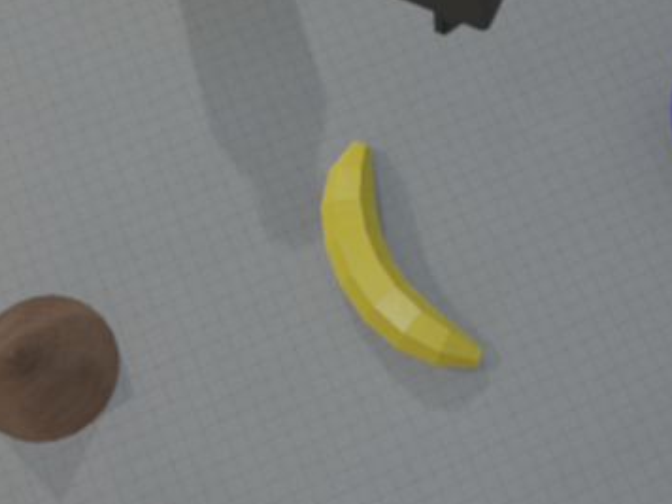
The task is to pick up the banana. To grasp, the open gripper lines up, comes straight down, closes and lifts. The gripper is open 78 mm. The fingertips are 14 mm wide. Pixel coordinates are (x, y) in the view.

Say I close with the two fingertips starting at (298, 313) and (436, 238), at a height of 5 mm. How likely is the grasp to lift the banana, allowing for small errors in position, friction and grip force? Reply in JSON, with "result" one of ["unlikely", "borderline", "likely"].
{"result": "likely"}
